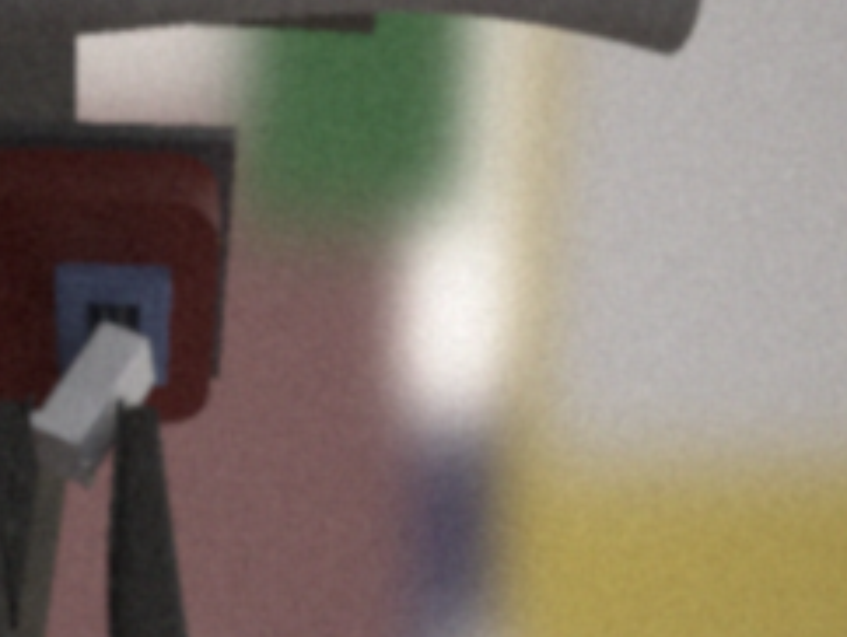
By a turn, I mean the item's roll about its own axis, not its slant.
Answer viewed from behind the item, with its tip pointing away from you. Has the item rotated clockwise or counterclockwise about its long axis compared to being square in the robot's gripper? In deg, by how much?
counterclockwise, 7 deg
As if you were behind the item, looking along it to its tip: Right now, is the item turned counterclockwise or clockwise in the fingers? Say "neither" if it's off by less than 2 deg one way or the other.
counterclockwise
